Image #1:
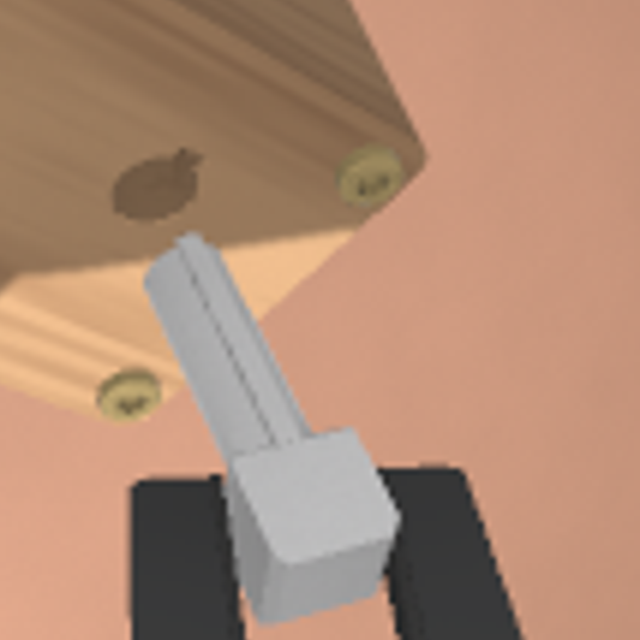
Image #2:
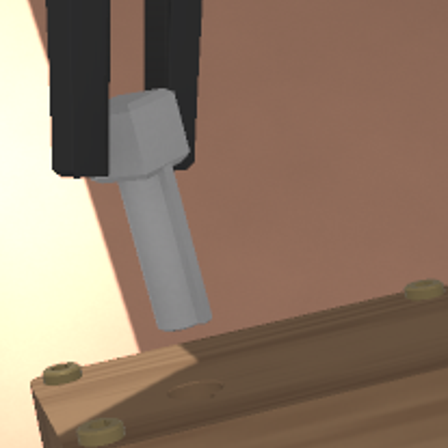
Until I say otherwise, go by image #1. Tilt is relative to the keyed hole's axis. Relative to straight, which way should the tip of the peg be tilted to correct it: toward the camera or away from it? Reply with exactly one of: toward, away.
away

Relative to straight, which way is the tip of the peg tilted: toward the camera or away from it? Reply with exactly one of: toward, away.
toward

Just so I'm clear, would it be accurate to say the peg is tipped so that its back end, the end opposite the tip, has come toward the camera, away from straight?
No

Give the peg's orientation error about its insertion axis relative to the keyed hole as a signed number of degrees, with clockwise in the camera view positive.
-39°

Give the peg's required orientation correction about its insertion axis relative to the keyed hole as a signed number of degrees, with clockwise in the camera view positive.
39°

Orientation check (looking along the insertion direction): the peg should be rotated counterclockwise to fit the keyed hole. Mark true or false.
False

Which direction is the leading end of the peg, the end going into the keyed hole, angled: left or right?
left

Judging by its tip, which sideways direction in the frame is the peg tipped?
Left

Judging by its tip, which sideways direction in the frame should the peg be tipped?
Right
